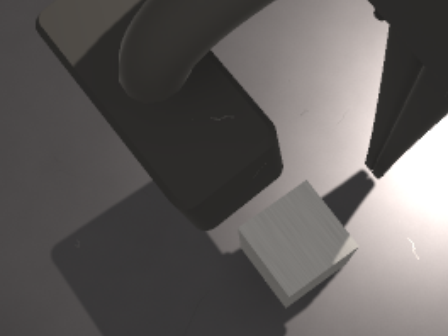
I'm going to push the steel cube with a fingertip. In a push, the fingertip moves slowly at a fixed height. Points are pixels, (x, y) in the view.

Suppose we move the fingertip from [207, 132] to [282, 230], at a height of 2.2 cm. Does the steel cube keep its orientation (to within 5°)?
Yes
